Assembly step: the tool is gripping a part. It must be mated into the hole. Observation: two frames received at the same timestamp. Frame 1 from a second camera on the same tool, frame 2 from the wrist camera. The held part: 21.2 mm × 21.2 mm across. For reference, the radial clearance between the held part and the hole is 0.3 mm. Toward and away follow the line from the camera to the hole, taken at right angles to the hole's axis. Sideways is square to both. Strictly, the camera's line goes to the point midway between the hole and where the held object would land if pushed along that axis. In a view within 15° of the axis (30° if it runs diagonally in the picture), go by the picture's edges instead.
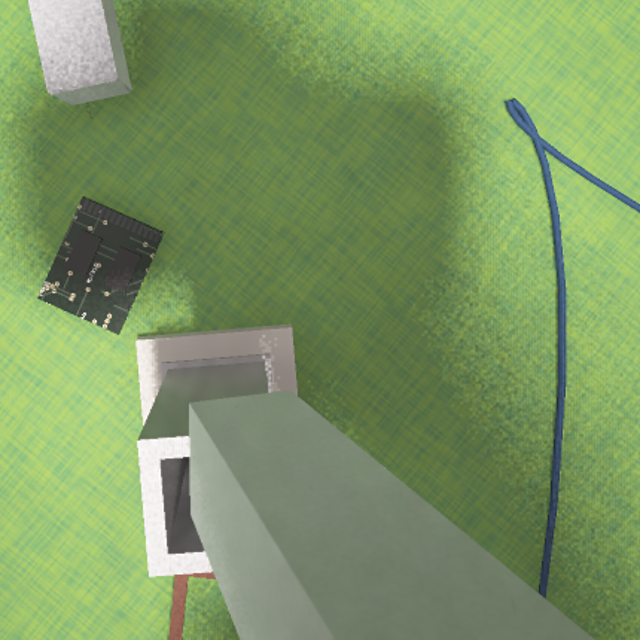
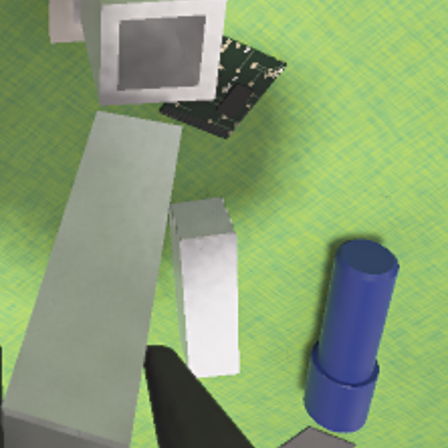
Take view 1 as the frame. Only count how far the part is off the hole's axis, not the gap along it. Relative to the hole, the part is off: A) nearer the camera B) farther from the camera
A
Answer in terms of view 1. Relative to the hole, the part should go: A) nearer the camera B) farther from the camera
B
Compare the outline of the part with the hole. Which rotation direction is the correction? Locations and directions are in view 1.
Counterclockwise
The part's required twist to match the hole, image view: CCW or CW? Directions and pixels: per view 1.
CCW
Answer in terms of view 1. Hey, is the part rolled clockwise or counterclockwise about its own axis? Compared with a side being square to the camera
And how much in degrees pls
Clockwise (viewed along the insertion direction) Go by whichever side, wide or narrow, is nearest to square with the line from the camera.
clockwise, 34 degrees
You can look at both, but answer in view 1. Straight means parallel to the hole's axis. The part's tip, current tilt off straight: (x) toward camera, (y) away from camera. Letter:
y
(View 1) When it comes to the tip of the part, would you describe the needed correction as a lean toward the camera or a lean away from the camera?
Toward
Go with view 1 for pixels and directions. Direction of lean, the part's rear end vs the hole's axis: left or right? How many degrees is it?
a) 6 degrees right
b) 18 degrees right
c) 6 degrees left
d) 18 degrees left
b
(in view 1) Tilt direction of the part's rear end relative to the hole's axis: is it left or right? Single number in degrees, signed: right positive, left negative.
18
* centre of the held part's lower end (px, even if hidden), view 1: (240, 448)
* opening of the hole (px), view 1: (211, 503)
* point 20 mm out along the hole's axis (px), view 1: (205, 561)
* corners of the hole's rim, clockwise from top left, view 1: (159, 459), (254, 451), (263, 547), (167, 554)
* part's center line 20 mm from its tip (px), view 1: (277, 499)
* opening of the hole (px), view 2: (160, 54)
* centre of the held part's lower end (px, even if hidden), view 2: (134, 149)
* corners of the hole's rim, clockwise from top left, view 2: (119, 20), (206, 14), (198, 86), (117, 90)
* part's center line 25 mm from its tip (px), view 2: (119, 214)
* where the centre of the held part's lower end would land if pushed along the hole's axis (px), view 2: (125, 114)
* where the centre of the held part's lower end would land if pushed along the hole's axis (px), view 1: (241, 417)
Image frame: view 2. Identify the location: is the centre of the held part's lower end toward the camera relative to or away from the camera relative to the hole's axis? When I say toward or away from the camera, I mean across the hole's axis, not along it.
away
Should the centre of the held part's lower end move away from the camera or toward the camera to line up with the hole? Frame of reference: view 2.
toward
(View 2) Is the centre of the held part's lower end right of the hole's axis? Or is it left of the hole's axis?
left
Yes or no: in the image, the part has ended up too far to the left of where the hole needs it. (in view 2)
Yes
